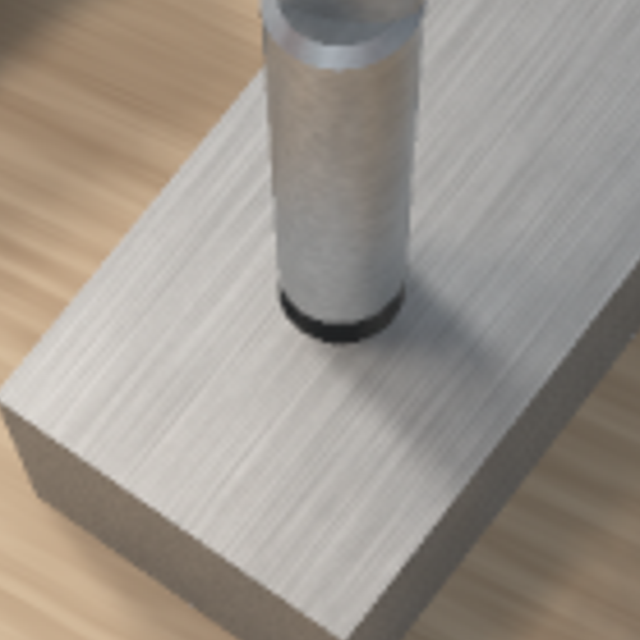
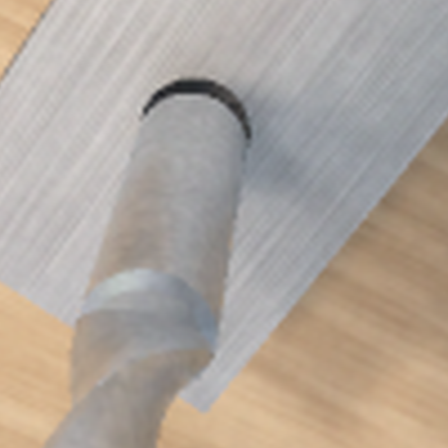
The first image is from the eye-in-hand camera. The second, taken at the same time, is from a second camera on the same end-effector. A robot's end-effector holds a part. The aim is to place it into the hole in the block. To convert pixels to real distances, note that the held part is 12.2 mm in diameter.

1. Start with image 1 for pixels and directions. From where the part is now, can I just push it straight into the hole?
Yes. It's lined up and straight, so slide it straight in.
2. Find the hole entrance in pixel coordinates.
(341, 285)
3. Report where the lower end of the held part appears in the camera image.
(341, 269)
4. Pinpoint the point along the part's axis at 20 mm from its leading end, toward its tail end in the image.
(342, 173)
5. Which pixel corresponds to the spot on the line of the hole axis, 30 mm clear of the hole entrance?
(341, 138)
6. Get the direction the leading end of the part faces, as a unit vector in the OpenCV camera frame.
[0.13, 0.27, 0.95]
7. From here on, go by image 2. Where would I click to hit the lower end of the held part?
(192, 143)
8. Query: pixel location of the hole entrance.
(194, 131)
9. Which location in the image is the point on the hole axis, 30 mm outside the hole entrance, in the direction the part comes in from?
(169, 234)
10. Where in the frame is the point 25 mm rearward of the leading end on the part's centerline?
(171, 230)
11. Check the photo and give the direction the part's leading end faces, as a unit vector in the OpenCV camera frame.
[0.09, -0.47, 0.88]
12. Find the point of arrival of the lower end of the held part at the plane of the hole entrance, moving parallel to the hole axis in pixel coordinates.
(194, 131)
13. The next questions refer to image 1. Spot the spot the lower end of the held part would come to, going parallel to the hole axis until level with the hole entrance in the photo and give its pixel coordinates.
(341, 286)
